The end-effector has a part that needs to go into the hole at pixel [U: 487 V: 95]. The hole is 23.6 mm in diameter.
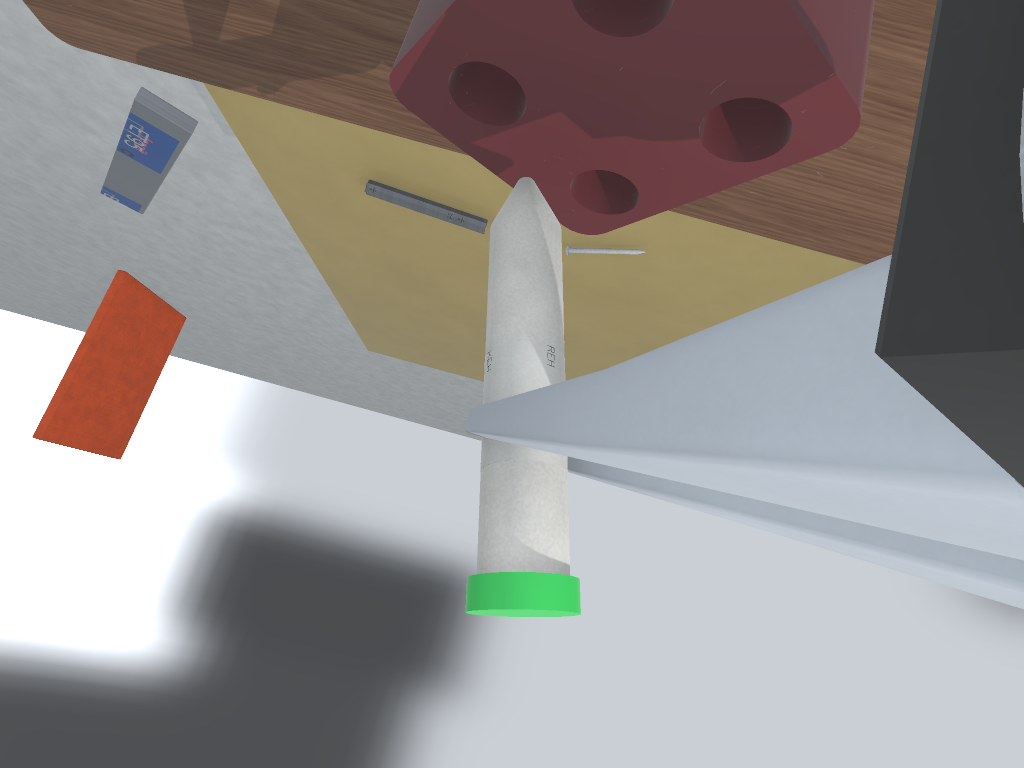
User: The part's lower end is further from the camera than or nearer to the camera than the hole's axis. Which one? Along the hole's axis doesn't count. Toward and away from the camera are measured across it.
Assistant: Further

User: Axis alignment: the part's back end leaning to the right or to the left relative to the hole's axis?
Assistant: Right

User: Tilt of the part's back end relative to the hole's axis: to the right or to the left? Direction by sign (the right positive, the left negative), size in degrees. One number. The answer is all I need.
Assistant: 12

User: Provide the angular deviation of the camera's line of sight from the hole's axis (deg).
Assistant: 50

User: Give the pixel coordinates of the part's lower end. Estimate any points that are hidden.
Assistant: (526, 183)

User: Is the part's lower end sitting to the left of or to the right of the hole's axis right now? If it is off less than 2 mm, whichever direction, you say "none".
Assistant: Right

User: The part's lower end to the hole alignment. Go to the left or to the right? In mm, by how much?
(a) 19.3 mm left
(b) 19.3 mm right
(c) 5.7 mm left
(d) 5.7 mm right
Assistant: a

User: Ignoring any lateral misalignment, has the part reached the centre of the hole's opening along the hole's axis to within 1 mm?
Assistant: No

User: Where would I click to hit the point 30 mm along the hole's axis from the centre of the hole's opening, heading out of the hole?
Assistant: (457, 181)

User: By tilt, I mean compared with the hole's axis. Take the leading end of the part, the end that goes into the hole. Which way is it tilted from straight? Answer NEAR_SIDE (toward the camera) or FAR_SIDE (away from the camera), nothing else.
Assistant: FAR_SIDE

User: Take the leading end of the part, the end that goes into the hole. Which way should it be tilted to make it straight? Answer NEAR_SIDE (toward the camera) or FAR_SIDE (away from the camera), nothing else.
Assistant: NEAR_SIDE

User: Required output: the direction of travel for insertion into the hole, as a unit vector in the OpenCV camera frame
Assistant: [0.26, -0.92, 0.28]

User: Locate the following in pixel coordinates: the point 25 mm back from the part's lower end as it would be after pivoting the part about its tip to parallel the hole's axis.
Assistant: (505, 250)

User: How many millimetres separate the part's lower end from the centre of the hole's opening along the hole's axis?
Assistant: 9.2 mm

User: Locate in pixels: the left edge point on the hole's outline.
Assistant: (448, 80)

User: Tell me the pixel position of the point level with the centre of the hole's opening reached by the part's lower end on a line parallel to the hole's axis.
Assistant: (533, 159)
